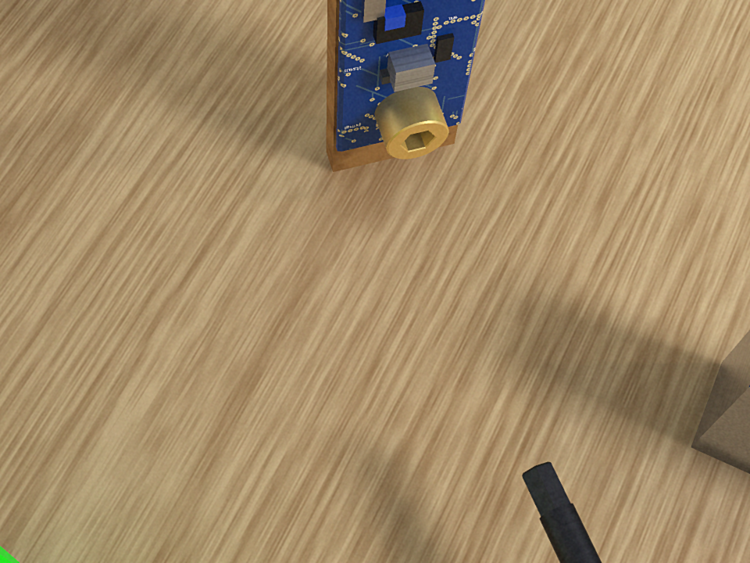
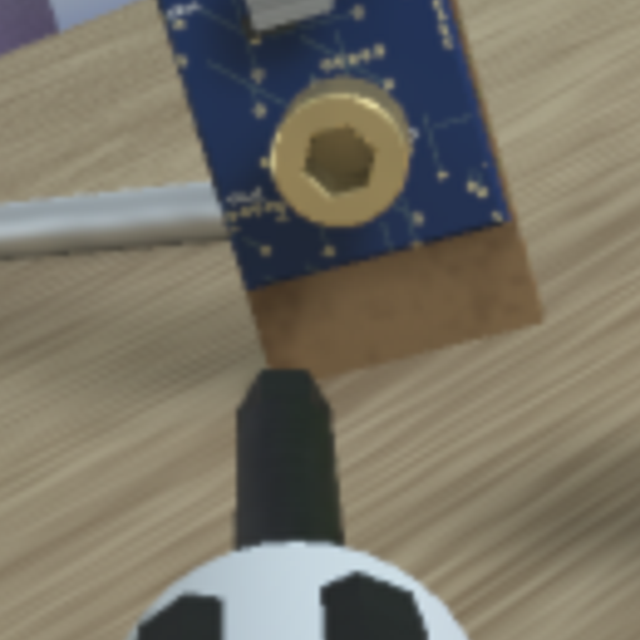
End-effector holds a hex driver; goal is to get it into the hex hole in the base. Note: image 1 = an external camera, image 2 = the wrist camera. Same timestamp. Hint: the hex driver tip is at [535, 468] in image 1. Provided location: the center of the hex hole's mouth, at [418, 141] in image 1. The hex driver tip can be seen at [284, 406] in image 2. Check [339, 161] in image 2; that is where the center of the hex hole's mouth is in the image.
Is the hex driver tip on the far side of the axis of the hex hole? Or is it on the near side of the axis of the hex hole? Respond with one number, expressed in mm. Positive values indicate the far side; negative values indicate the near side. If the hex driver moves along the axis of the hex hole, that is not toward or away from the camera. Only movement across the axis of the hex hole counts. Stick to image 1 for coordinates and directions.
1.5
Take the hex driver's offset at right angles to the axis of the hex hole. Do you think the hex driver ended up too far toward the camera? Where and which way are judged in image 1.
No
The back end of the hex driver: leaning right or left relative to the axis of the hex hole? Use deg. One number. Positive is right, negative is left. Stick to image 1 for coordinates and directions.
6
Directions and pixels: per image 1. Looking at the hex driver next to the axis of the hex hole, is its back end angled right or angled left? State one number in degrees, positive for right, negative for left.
6
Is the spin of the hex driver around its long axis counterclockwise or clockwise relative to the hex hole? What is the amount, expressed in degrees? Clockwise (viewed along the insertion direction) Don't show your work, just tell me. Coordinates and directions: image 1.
Clockwise, 16°
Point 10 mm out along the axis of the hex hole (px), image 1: [430, 175]
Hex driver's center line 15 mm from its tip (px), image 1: [566, 533]
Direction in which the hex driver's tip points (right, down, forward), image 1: [-0.38, -0.84, 0.39]
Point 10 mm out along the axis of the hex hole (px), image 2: [333, 181]
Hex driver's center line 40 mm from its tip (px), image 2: [290, 574]
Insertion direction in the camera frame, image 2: [0.10, -0.24, 0.97]
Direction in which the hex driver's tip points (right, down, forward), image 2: [0.00, -0.21, 0.98]
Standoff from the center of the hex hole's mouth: 84.8 mm
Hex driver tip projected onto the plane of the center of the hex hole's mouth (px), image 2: [343, 173]
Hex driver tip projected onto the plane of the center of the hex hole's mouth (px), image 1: [418, 144]
